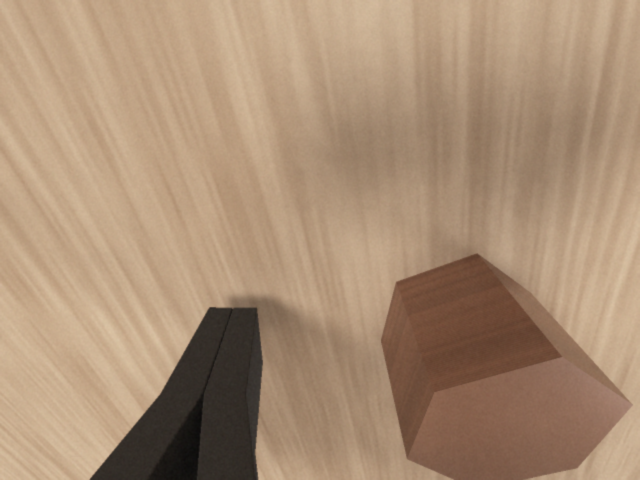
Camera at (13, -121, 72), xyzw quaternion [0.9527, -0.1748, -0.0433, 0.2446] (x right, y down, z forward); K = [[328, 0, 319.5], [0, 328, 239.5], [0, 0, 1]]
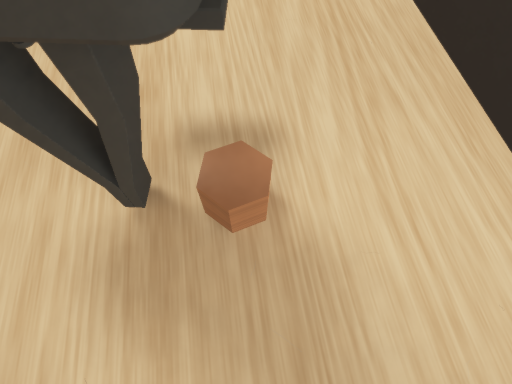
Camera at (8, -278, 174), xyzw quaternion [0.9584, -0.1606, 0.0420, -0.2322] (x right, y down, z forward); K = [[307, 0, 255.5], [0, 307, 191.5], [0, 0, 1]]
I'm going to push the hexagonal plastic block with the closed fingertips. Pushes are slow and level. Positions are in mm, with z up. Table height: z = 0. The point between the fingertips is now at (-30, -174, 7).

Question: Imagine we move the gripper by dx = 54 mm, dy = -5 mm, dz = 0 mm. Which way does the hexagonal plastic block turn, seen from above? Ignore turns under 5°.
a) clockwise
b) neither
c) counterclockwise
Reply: a

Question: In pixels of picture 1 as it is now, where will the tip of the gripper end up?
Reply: (442, 294)

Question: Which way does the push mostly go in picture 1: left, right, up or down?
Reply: right

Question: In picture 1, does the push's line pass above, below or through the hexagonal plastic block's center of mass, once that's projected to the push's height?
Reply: Above it
